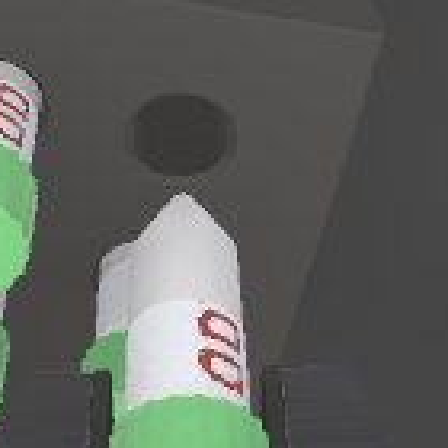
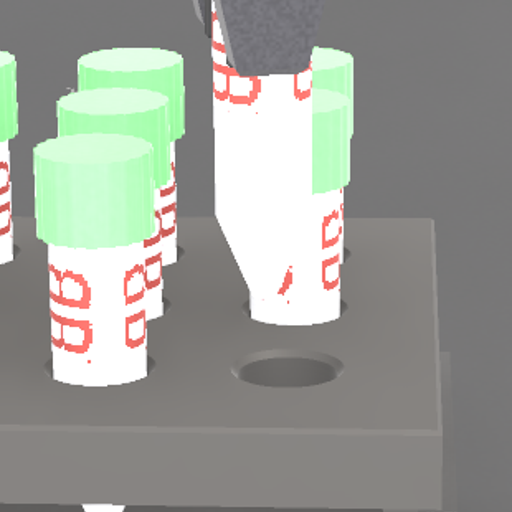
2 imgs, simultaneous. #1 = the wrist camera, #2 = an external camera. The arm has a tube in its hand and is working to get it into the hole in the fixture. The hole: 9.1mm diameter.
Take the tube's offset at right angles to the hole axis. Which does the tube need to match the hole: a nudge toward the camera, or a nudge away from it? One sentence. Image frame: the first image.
It needs a nudge toward the camera.
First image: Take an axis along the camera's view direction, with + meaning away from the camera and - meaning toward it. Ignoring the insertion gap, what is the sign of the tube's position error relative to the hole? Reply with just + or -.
+
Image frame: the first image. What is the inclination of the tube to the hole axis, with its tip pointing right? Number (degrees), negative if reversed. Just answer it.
0
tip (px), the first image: (182, 204)
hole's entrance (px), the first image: (180, 139)
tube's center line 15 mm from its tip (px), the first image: (185, 317)
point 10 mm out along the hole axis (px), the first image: (181, 204)
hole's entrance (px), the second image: (287, 367)
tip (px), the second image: (264, 295)
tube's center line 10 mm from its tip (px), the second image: (263, 187)
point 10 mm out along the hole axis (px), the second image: (286, 262)
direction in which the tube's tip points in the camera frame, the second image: [0.03, 0.95, 0.32]
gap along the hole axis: 7.1 mm
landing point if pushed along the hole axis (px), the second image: (265, 369)
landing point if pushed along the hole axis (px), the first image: (181, 158)
